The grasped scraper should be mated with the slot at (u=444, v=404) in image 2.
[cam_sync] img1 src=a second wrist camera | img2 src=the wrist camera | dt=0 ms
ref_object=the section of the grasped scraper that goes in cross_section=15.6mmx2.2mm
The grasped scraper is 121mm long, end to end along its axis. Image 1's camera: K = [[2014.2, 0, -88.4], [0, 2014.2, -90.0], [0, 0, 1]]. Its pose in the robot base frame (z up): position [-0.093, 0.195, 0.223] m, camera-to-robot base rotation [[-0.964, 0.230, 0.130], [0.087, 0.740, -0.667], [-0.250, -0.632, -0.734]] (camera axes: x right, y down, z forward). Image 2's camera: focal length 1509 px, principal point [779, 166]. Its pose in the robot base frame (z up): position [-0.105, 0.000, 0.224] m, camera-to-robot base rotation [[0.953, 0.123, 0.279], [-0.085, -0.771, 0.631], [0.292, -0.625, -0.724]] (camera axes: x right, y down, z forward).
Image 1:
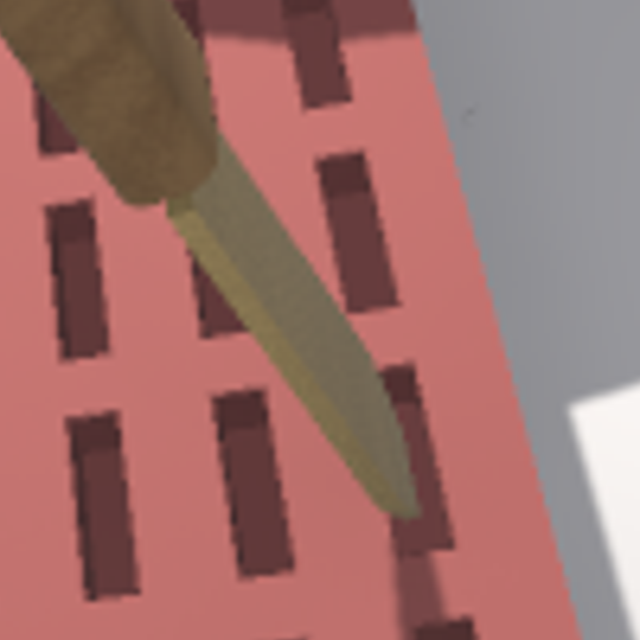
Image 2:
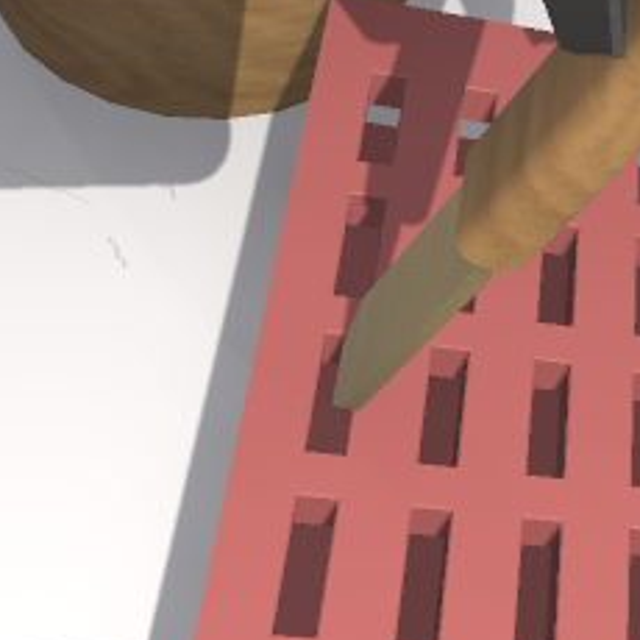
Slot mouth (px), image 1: [252, 480]
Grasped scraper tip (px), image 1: [405, 475]
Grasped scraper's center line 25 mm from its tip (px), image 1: [303, 327]
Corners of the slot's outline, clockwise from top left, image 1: [211, 396], [263, 388], [295, 570], [240, 578]
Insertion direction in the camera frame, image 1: [0.25, 0.63, 0.73]
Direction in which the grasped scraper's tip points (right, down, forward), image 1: [0.49, 0.67, 0.56]
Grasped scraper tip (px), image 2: [341, 374]
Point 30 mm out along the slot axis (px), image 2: [476, 279]
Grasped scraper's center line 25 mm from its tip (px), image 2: [405, 305]
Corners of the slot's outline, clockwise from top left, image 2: [432, 345], [469, 349], [456, 465], [418, 461]
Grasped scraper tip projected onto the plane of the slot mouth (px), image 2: [341, 378]
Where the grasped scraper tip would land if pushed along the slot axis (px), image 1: [406, 479]
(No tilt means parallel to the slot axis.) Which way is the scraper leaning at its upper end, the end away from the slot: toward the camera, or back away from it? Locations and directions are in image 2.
Toward the camera
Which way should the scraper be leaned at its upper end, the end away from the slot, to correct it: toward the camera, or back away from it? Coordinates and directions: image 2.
Back away from it
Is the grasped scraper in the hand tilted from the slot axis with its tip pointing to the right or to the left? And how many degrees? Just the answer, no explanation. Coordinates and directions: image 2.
15.1° left
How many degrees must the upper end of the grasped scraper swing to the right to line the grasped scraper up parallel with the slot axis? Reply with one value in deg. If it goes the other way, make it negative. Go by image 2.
-15.1
